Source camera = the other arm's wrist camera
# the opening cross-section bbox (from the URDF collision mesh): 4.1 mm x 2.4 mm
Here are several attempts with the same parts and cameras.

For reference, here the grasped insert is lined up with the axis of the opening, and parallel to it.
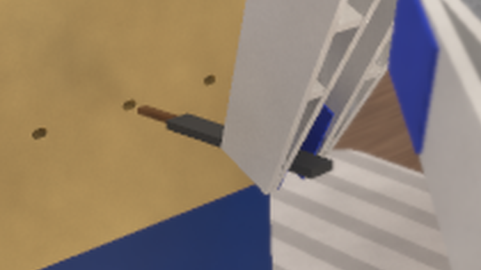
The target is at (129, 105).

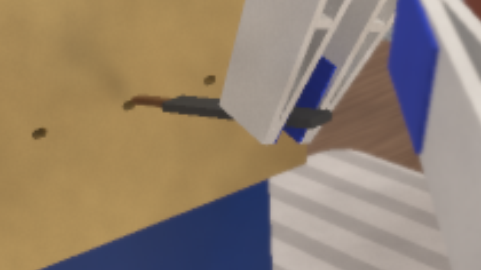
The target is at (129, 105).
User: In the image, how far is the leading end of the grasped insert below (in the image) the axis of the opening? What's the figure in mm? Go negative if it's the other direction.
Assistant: -1.9

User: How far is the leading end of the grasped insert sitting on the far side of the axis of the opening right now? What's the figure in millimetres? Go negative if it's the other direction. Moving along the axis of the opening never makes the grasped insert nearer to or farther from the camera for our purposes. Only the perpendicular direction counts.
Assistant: -1.0
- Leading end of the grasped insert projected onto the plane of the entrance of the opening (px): (128, 97)
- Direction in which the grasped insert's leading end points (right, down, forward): [-0.66, 0.00, 0.76]
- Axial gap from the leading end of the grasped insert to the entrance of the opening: 3.0 mm

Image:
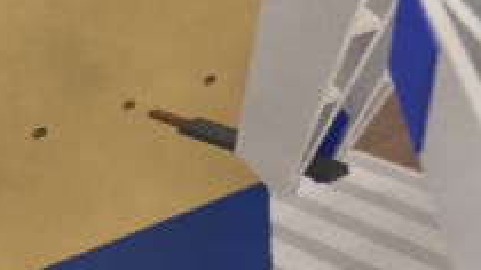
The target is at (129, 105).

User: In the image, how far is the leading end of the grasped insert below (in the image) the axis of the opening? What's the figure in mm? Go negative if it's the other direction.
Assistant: 0.0

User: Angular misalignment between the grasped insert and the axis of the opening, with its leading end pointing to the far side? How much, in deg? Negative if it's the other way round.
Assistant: -0.4

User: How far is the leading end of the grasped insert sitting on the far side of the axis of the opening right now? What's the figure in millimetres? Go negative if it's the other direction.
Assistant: -0.1
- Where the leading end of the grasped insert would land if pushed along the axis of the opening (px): (129, 105)
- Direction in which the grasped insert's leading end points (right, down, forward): [-0.64, -0.13, 0.76]
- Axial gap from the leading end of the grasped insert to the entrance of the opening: 9.1 mm

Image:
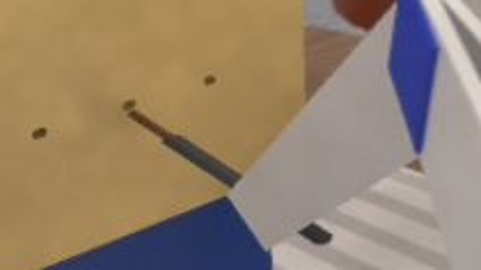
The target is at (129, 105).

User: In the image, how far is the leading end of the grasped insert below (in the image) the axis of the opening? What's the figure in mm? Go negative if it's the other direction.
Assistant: 1.7

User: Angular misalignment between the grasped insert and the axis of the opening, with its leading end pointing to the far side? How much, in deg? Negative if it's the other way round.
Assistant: -17.2

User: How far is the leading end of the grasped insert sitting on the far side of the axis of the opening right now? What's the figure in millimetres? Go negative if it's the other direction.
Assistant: 1.1
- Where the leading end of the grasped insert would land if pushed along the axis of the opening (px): (130, 112)
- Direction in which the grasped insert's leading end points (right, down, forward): [-0.72, -0.42, 0.55]
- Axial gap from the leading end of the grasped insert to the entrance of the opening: 1.0 mm

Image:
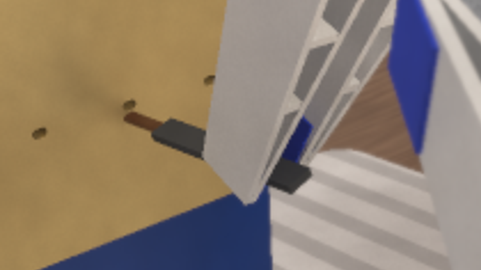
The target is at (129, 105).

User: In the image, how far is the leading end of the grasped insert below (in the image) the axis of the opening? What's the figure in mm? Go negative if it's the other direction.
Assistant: 2.7

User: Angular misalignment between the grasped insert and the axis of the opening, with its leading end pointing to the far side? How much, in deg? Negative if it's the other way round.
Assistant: 0.6
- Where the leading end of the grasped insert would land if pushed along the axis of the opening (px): (127, 116)
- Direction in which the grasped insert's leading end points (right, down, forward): [-0.62, -0.15, 0.77]
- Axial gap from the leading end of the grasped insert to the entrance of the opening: 0.6 mm

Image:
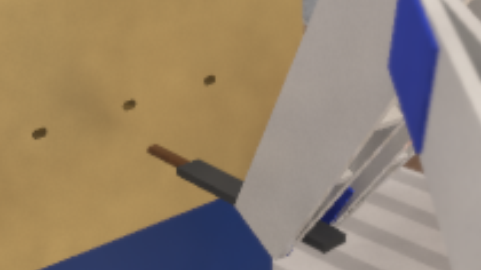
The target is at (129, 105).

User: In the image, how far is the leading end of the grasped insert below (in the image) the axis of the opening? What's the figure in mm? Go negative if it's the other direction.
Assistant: 8.1

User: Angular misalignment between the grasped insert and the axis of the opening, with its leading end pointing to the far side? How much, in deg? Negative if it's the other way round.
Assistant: -3.7

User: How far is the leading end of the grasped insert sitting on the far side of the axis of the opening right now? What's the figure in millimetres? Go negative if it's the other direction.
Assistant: 5.0
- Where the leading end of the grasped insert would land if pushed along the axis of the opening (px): (132, 141)
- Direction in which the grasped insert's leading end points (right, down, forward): [-0.64, -0.24, 0.73]
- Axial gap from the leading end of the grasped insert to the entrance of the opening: 7.5 mm
